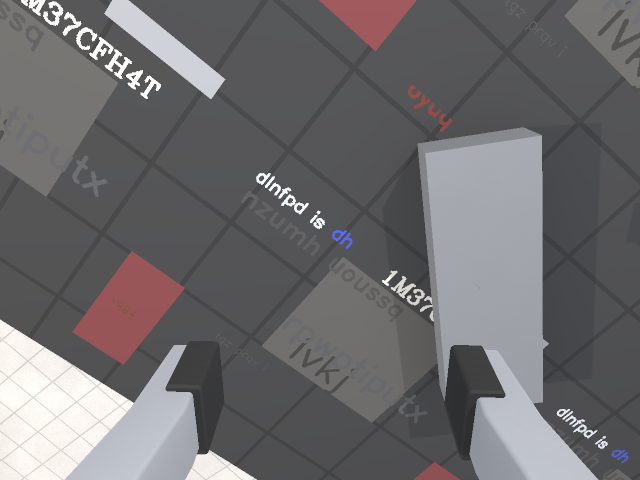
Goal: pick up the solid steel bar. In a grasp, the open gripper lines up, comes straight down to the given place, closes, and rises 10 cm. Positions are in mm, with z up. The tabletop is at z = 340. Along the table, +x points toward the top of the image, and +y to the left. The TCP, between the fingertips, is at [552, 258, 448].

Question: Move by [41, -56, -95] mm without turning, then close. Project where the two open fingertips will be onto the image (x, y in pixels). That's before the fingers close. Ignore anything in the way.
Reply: [405, 144] and [550, 145]

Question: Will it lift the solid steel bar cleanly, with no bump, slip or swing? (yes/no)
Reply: no

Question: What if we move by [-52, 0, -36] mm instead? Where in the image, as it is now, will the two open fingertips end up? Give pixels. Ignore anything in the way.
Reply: [253, 433] and [412, 437]

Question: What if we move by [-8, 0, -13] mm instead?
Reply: [233, 369] and [435, 373]
